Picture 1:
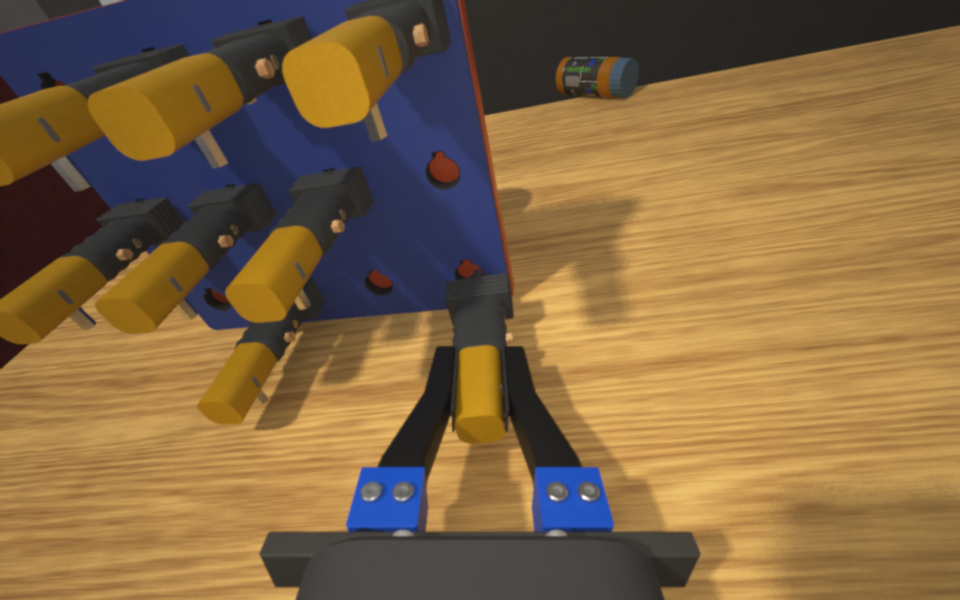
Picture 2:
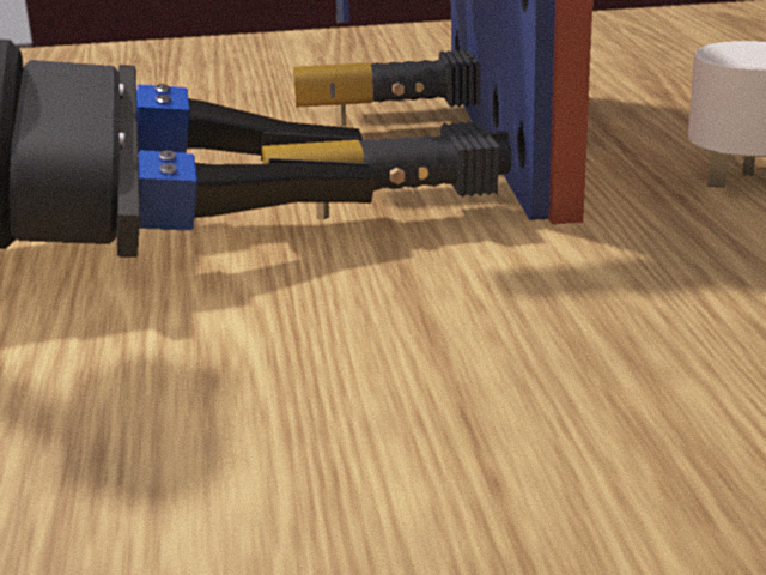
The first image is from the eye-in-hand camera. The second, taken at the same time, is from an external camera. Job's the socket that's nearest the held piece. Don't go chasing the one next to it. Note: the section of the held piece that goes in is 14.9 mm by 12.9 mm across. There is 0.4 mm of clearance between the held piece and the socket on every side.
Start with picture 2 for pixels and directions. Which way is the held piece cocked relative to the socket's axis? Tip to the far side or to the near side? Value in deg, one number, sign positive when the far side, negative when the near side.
5

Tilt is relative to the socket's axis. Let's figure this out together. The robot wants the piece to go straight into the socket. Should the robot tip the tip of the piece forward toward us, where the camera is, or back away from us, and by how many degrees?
Forward toward us, 5 degrees.

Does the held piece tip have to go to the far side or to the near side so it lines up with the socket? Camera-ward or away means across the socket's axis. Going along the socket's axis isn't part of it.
far side

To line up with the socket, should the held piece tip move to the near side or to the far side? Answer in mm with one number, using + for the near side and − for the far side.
-5.4
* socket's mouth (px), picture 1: (469, 275)
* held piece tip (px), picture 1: (479, 282)
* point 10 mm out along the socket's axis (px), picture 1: (467, 288)
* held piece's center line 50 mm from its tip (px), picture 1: (479, 358)
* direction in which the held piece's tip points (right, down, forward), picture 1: [0.00, -0.63, 0.78]
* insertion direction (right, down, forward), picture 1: [0.08, -0.66, 0.75]
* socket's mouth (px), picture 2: (521, 147)
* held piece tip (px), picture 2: (506, 155)
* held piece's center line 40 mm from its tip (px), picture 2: (392, 163)
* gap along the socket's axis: 6.2 mm
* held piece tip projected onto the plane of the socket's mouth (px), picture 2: (524, 154)
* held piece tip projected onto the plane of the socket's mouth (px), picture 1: (480, 274)

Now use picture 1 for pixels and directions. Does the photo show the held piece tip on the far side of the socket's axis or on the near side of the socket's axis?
near side

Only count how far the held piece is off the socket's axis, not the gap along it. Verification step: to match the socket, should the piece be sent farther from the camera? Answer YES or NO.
YES

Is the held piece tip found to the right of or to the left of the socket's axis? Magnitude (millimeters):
right, 5.7 mm

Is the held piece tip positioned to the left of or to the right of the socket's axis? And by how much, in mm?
right, 5.7 mm
